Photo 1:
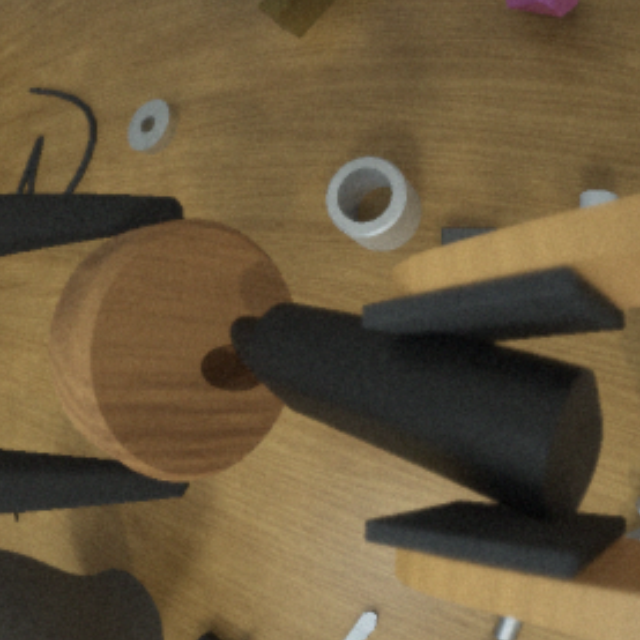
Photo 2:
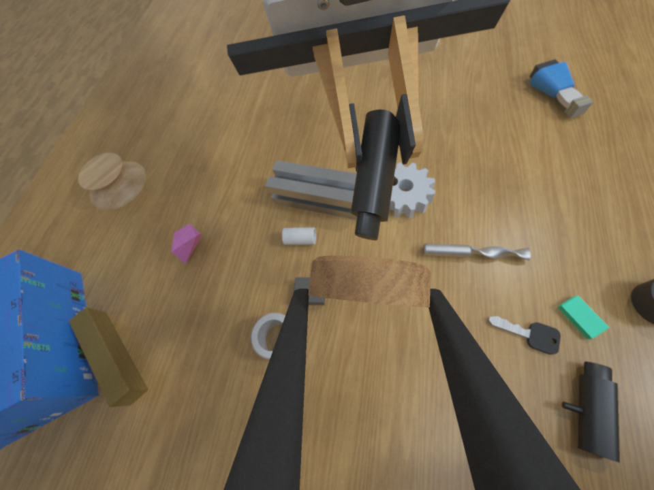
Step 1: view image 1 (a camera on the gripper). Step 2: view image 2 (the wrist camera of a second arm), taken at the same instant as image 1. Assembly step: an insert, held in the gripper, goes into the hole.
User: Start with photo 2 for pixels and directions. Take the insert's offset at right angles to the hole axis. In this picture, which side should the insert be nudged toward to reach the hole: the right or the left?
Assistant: It should be nudged toward the right.

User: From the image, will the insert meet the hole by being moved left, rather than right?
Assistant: No

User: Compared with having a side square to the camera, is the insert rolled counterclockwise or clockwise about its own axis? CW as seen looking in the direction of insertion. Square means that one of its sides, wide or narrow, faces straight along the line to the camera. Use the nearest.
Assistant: clockwise

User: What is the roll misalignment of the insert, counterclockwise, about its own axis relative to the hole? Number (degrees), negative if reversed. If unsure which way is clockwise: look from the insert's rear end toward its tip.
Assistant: -31

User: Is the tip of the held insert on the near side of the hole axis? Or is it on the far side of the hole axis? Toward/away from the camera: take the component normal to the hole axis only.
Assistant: near side

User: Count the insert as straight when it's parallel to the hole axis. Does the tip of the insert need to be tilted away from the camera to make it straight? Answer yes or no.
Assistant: no

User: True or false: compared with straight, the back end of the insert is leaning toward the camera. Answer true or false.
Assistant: true

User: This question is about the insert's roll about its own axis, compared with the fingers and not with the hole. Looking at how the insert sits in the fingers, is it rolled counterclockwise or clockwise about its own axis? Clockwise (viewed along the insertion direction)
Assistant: clockwise

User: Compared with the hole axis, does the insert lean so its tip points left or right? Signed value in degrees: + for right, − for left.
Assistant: -4

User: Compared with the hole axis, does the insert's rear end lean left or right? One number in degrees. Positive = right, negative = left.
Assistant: +4
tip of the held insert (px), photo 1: (260, 349)
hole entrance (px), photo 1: (236, 368)
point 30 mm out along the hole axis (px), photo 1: (358, 395)
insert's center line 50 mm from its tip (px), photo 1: (539, 441)
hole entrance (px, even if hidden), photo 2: (374, 265)
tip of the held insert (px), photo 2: (366, 237)
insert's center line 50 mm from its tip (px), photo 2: (382, 130)
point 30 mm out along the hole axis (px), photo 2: (378, 201)
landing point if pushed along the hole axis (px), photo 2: (364, 263)
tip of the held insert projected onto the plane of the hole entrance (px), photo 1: (220, 342)
